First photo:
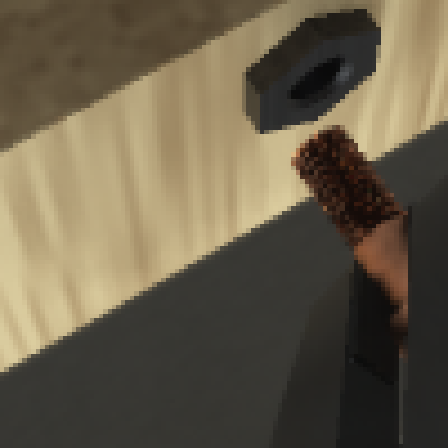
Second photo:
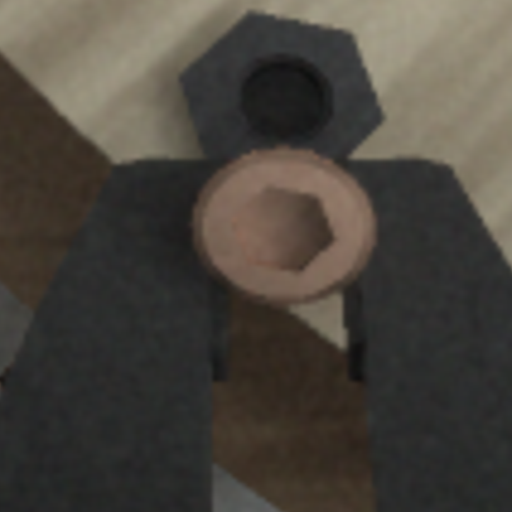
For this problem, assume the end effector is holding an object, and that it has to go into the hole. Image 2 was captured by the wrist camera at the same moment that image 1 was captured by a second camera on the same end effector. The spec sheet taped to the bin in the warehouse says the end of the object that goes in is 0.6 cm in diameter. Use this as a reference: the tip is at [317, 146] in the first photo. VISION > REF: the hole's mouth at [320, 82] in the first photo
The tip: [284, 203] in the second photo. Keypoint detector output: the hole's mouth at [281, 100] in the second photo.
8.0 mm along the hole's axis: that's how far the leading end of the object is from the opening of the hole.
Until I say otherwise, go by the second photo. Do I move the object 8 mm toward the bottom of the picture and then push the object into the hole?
Not yet. That move goes the wrong way. Shift the object 8 mm toward the top of the picture. Then push it straight in.
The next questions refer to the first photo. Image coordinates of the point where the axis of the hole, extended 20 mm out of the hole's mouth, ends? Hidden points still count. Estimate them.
[438, 246]
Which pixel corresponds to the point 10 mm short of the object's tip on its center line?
[379, 233]
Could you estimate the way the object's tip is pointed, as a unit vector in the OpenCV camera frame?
[-0.56, -0.76, 0.33]
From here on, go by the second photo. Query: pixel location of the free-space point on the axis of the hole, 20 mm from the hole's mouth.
[281, 92]
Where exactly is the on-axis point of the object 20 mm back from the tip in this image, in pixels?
[283, 225]
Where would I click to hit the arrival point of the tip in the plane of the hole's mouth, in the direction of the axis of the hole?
[284, 198]
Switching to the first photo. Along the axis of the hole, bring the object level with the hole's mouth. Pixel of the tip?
[270, 80]
